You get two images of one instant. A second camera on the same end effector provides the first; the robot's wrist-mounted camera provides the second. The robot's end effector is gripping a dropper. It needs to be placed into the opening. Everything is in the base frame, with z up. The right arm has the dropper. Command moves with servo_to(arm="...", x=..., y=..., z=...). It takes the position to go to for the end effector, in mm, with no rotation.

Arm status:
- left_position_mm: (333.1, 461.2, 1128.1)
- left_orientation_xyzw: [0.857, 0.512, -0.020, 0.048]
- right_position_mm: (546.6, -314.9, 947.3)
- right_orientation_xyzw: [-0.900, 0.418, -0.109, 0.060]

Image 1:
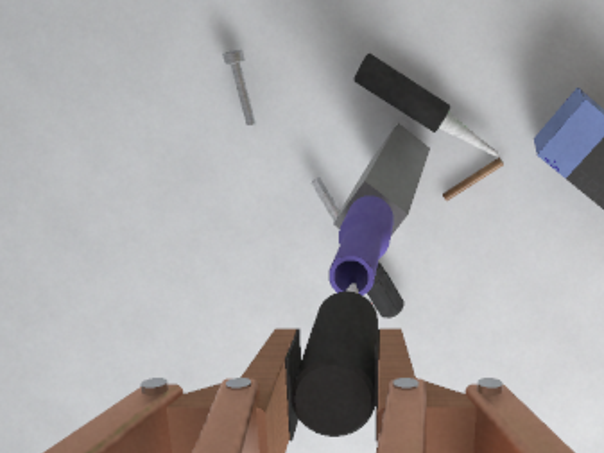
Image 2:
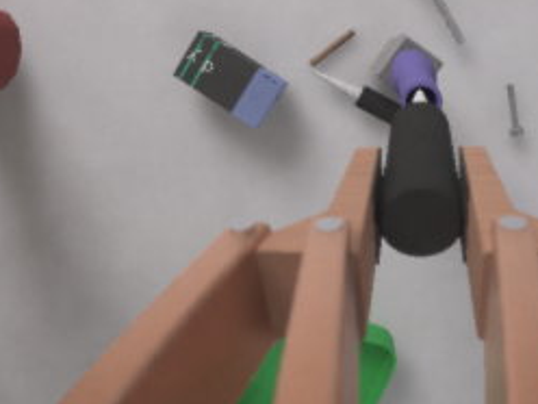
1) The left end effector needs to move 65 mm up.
servo_to(arm="left", x=333.1, y=461.2, z=1193.1)
